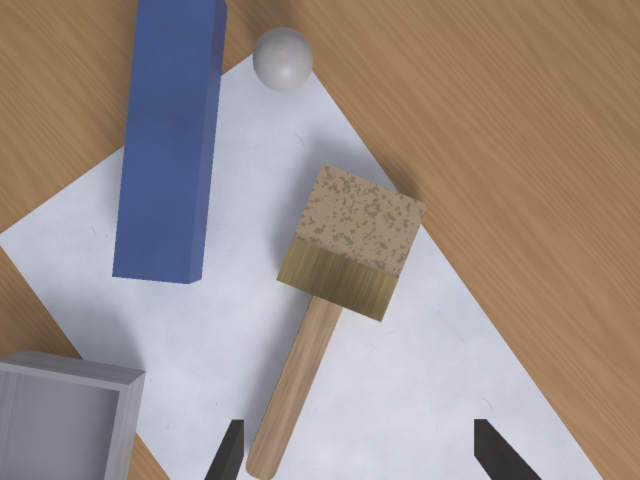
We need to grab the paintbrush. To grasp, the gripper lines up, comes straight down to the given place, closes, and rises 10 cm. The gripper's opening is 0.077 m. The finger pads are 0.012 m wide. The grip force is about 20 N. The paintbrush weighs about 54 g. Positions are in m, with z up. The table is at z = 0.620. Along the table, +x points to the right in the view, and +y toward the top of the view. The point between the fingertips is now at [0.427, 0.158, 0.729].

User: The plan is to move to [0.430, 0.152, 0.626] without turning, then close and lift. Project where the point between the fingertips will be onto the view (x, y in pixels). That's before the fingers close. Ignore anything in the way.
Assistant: [345, 362]

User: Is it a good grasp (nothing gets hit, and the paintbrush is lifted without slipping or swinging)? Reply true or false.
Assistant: true

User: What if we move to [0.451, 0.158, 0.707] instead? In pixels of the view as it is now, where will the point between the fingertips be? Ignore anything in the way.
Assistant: [414, 409]

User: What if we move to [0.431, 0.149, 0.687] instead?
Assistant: [358, 411]

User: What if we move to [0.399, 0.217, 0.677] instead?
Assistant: [285, 253]

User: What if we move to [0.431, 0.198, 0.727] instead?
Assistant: [367, 317]

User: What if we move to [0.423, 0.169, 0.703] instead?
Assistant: [341, 377]

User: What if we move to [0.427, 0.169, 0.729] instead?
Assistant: [358, 403]

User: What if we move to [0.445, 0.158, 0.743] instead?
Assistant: [423, 459]

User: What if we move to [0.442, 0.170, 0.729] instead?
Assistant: [402, 401]
